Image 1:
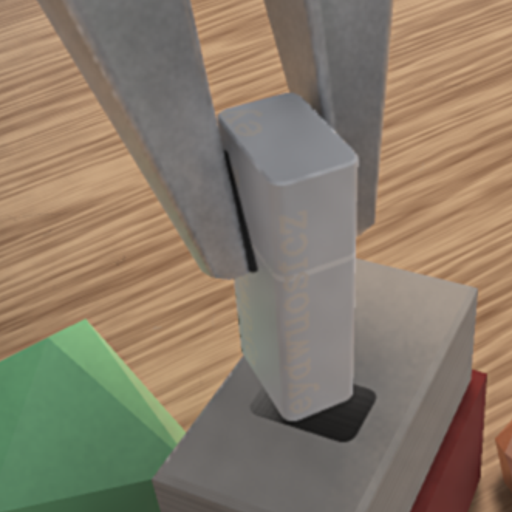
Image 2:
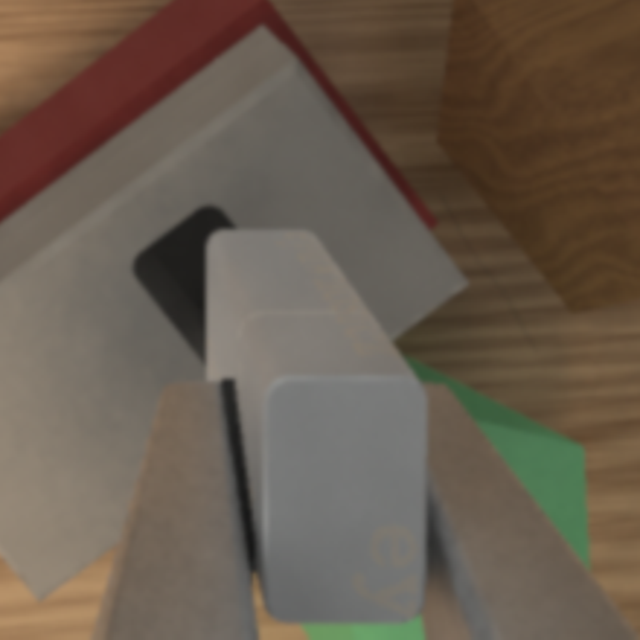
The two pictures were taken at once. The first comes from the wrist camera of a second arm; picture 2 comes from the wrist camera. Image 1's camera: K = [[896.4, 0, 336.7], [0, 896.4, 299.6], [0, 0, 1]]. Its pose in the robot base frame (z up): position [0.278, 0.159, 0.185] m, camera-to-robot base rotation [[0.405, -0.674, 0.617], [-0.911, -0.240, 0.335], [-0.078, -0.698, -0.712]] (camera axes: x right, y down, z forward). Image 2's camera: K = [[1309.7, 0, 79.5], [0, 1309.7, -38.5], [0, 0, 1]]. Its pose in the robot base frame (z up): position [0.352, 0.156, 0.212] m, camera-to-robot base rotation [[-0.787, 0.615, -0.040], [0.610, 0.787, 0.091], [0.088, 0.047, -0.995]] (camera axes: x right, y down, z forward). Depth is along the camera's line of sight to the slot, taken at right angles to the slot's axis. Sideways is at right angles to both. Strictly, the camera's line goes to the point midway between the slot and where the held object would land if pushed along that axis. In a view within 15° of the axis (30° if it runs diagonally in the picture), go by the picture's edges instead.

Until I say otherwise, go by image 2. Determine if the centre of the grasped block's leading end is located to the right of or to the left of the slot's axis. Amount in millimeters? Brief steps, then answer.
Leading end at (262, 315), slot at (219, 295)
Gap along the axis ≈ 10.3 mm
Pushed straight in, it lands at (247, 281)
Its miss has a component of 31.6 px right
Scale that way ≈ 8.89 px/mm
Offset = 31.6 / 8.89 = 3.6 mm
Final answer: Right, 3.6 mm
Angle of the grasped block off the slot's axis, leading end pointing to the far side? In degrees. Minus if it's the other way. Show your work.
Leading end at (262, 315)
30 mm back along its center line: (313, 429)
If it were straight, that would be at (320, 450)
The difference has a component of 21.6 px to the near side
At about 11.67 px/mm, that's 21.6 / 11.67 = 1.9 mm
Its tail end leans asin(1.9 / 30) = 4° that way, so its leading end points to the far side
Final answer: 4
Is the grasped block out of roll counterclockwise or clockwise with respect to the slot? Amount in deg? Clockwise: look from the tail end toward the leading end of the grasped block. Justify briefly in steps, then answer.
Across its leading end, its midline runs from (206, 315) to (318, 315)
Matched to the slot, that would run from (217, 349) to (306, 281)
So it's rolled about 38° clockwise
Final answer: Clockwise, 38°
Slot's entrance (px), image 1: (313, 401)
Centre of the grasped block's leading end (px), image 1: (295, 370)
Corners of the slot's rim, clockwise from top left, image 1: (279, 361), (380, 392), (350, 445), (245, 411)
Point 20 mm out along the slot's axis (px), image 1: (305, 311)
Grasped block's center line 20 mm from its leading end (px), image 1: (291, 274)
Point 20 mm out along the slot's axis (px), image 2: (245, 367)
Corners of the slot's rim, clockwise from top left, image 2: (124, 263), (212, 197), (313, 326), (225, 391)
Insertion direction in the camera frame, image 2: [-0.02, -0.10, 0.99]
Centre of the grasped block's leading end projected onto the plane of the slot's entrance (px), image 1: (300, 415)
